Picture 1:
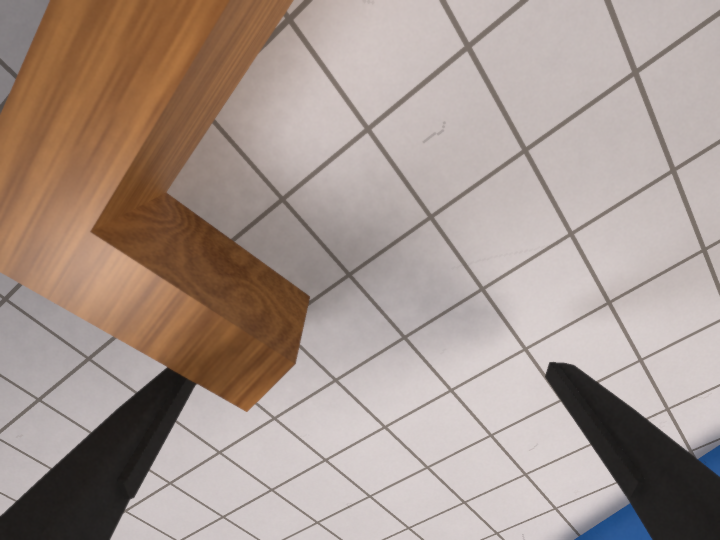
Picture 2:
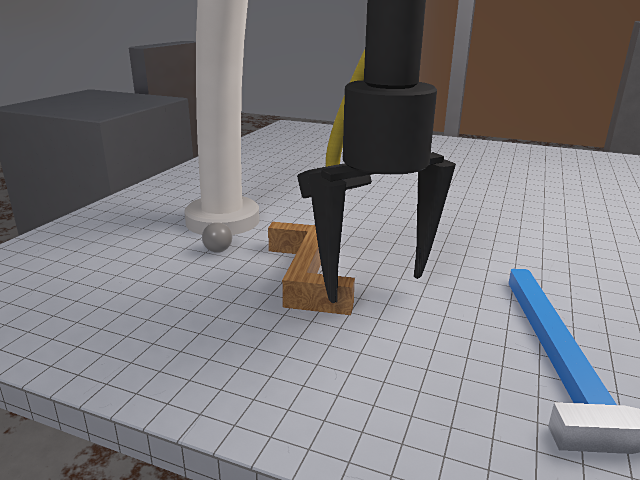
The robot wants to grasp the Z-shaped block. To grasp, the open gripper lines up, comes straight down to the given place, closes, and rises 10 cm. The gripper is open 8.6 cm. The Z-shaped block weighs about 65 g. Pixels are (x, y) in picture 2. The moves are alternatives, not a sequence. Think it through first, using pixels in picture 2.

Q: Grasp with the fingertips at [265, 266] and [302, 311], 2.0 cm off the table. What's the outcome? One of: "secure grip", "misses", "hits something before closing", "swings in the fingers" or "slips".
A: Way in: clear.
The fingers overlap it by 0.8 cm from their tips.
They meet a corner or a slope.
That's too steep for friction to hold.
Answer: slips

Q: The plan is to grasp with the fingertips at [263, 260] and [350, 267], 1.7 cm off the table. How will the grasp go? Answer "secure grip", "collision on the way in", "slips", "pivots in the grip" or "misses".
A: Way in: clear.
The fingers overlap it by 1.2 cm from their tips.
Width at the pads: 1.7 cm
Once gripped, the pads press on it head-on.
Weight: about 65 g
Center of mass: [307, 263], 0.7 cm horizontally from the middle of where it's gripped
The pads can hold that.
Answer: secure grip

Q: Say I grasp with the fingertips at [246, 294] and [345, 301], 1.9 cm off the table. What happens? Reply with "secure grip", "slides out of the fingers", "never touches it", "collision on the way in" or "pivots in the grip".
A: Way in: clear.
Between the pads: nothing. They close 0.7 cm to the side of it.
Answer: never touches it

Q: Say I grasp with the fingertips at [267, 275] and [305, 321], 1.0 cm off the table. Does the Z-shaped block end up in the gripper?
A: Way in: clear.
The fingers overlap it by 1.8 cm from their tips.
They only catch its edge, so the first finger pushes it aside.
Answer: No

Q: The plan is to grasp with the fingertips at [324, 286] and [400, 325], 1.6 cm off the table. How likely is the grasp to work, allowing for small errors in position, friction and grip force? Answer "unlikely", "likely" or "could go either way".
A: Way in: a finger hits the Z-shaped block at [324, 274].
Answer: unlikely

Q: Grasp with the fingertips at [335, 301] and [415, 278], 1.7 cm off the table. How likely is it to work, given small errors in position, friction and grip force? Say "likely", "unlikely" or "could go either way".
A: Way in: clear.
The fingers overlap it by 1.1 cm from their tips.
They only catch its edge, so the first finger pushes it aside.
Answer: unlikely

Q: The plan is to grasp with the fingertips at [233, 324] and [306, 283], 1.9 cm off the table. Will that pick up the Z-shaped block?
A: Way in: a finger hits the Z-shaped block at [308, 275].
Answer: No
